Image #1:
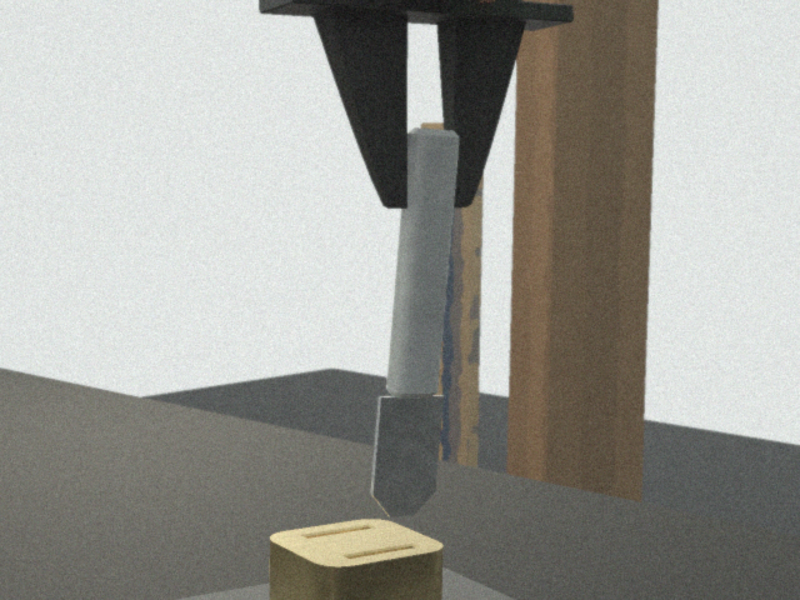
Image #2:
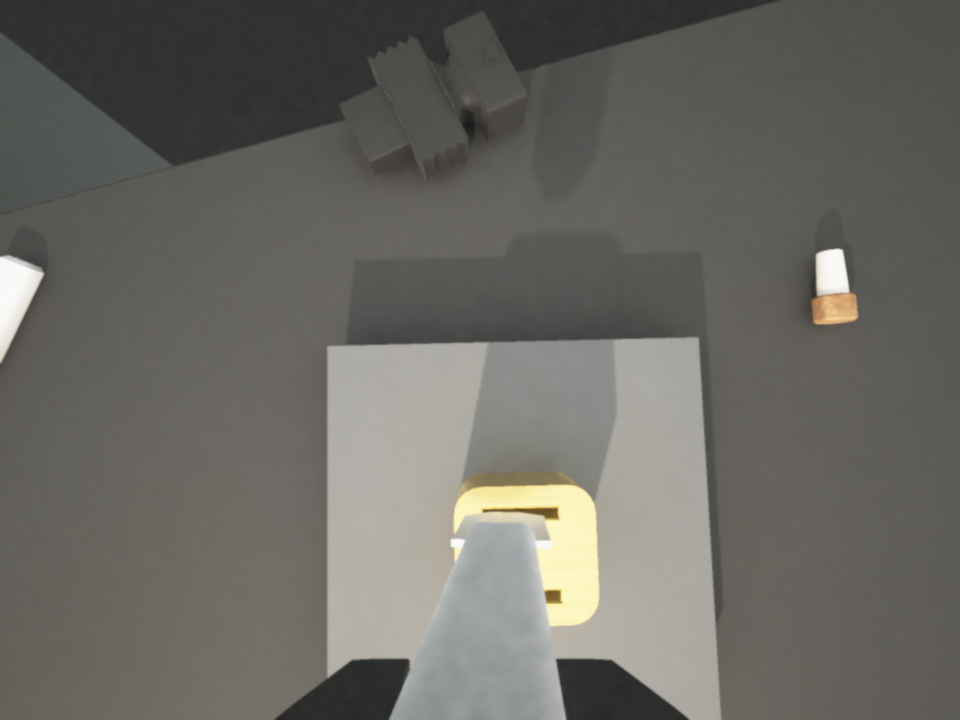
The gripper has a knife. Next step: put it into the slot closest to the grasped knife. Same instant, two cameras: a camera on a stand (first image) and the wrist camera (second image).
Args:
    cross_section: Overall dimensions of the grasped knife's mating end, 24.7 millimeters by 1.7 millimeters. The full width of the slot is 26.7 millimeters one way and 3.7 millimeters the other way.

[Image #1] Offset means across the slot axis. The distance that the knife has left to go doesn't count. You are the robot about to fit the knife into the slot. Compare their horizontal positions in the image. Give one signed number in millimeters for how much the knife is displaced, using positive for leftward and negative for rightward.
-7 mm
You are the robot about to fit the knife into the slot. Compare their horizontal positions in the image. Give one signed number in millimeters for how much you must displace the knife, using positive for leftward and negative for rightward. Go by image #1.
+7 mm
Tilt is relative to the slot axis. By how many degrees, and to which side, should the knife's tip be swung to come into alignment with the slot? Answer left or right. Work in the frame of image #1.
3.9 degrees, right
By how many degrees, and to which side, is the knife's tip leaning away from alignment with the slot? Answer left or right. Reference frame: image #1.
3.9 degrees, left
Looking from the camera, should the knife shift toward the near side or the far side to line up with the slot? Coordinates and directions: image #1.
Near side
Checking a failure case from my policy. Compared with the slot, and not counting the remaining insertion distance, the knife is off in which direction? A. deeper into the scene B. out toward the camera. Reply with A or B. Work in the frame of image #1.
A
